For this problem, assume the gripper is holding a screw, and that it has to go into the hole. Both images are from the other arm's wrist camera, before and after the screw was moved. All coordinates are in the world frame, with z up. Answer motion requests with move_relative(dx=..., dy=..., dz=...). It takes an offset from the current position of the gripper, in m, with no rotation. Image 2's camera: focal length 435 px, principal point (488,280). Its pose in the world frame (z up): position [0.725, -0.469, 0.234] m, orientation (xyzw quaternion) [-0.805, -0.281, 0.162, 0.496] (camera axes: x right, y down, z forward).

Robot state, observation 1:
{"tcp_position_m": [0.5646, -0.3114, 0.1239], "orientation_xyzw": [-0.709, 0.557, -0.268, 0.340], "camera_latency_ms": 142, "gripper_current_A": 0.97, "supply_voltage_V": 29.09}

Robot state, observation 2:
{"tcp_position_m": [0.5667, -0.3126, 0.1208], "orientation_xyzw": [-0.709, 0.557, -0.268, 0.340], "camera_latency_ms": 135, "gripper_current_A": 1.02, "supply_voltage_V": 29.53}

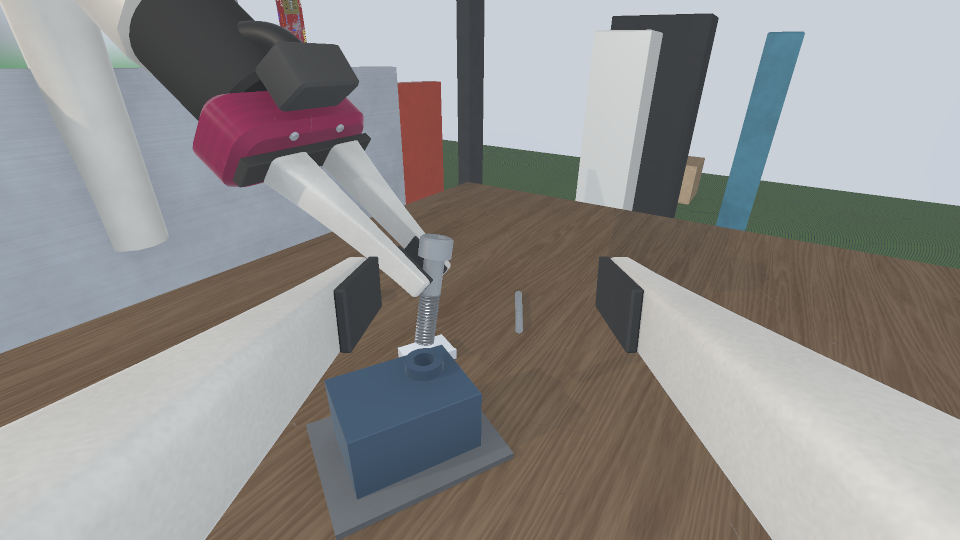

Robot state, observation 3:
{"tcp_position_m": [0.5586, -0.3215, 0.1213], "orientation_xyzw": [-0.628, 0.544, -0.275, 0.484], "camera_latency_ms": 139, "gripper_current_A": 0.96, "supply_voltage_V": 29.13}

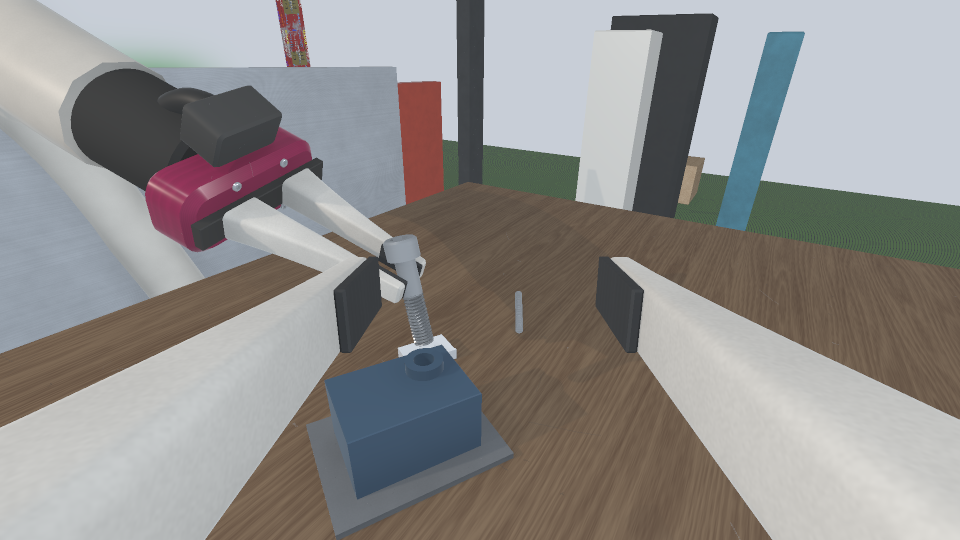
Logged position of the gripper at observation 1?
[0.5646, -0.3114, 0.1239]
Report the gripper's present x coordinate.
0.5586 m
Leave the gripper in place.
move_relative(dx=0.0000, dy=0.0000, dz=0.0000)
